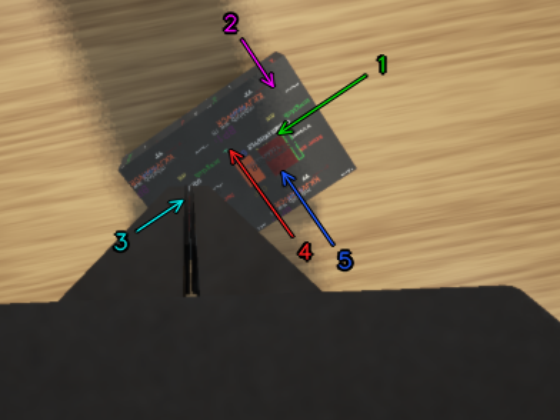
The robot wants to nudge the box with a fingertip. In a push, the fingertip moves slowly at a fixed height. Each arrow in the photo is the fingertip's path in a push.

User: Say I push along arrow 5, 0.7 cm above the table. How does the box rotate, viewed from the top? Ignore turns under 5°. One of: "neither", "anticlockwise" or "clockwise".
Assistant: anticlockwise
